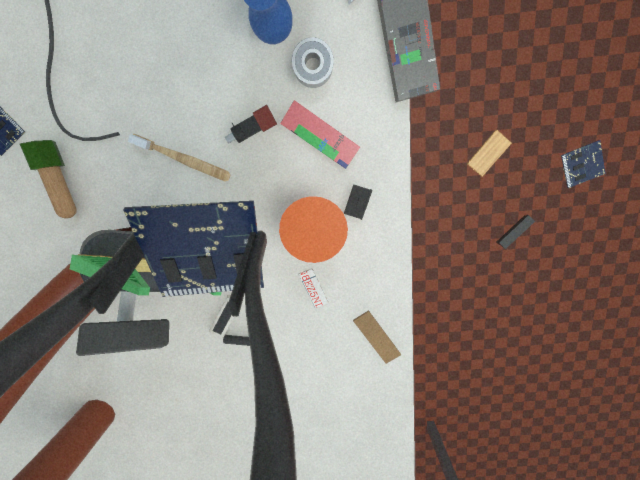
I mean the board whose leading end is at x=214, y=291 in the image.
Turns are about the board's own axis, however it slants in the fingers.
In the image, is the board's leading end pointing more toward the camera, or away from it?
Away
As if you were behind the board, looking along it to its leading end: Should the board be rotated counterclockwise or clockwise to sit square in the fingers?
Clockwise
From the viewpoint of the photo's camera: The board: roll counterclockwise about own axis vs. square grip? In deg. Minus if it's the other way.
10
